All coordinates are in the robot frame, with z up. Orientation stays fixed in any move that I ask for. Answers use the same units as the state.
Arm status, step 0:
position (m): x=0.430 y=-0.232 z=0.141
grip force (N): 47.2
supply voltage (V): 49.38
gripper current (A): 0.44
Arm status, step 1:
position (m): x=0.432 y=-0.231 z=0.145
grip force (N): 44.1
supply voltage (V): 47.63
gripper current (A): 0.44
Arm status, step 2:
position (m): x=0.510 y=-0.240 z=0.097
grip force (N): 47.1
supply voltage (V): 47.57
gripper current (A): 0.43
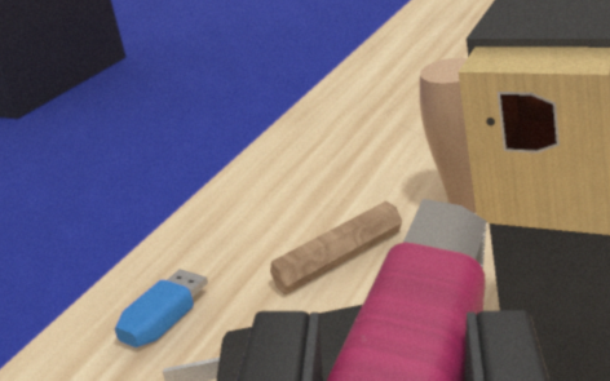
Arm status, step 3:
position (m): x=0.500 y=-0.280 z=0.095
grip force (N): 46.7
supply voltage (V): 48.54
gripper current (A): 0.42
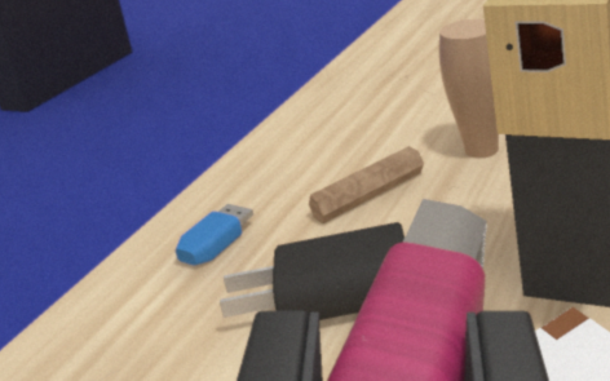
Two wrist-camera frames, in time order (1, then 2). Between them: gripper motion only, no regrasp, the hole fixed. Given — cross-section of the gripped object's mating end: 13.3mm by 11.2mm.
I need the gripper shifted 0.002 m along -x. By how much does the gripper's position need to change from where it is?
x=-0.002 y=0.000 z=0.000

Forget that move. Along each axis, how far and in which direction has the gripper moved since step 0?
x=0.070 y=-0.048 z=-0.046
